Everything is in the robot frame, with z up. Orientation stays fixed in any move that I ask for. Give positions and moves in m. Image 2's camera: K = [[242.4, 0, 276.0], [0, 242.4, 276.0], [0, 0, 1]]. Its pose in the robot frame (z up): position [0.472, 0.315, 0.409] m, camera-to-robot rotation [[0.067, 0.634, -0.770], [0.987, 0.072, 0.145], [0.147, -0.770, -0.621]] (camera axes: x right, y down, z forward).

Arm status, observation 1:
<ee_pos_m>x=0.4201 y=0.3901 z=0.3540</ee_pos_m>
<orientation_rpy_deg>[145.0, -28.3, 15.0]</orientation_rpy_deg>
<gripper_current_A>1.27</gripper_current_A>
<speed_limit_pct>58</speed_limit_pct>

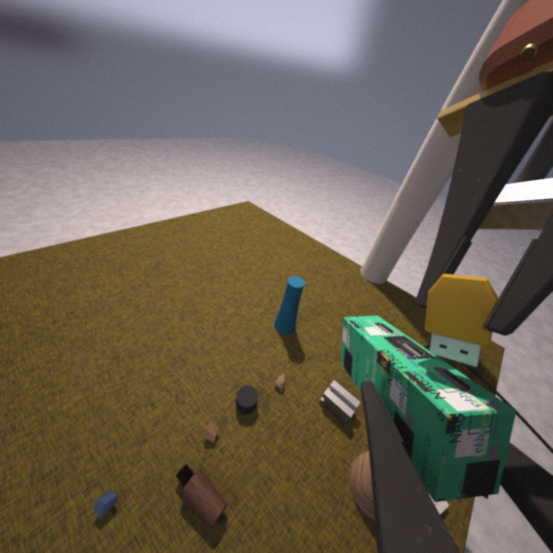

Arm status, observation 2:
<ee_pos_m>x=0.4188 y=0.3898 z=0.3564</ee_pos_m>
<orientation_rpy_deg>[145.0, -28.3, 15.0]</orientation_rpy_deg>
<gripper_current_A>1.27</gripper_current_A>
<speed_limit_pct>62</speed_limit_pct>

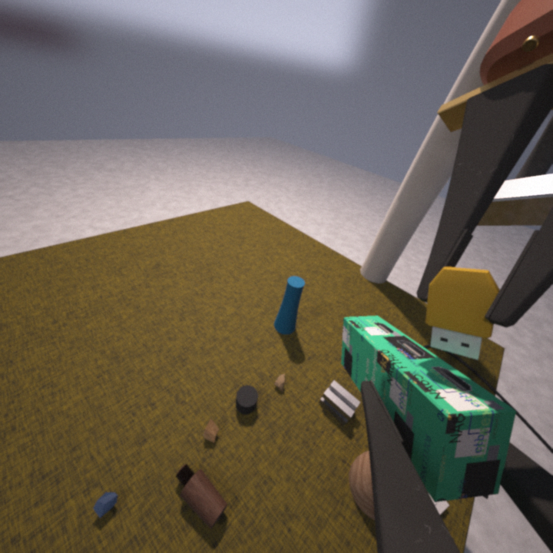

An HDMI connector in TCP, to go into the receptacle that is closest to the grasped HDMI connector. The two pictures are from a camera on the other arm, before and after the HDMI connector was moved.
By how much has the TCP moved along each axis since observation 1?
x=-0.0013 y=-0.0003 z=0.0024

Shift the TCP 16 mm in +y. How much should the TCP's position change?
x=0.0000 y=0.0160 z=0.0000
